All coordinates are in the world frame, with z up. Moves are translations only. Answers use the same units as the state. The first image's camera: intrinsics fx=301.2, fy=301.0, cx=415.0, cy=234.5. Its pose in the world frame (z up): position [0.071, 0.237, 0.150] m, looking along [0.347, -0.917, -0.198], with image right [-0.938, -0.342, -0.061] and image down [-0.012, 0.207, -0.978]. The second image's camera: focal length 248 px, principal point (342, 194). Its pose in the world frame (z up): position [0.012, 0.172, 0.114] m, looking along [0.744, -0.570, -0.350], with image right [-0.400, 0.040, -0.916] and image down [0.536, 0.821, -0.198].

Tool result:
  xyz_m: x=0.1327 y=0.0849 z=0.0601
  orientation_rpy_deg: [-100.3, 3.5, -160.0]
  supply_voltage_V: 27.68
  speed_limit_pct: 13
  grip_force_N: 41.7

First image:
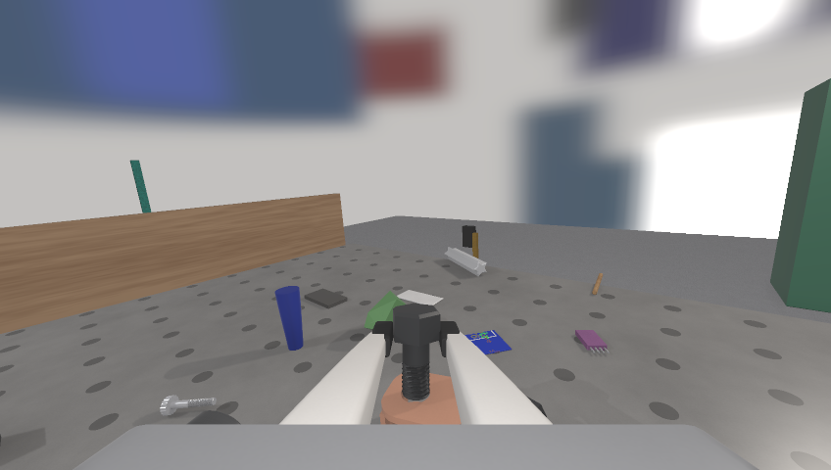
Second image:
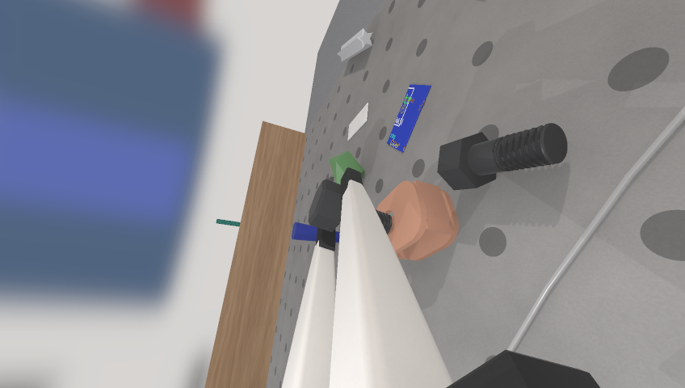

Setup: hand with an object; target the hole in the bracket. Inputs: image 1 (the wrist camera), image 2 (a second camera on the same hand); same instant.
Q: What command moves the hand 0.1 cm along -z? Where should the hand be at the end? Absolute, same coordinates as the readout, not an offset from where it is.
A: x=0.1327 y=0.0849 z=0.0591

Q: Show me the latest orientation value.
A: [-100.3, 3.5, -160.0]
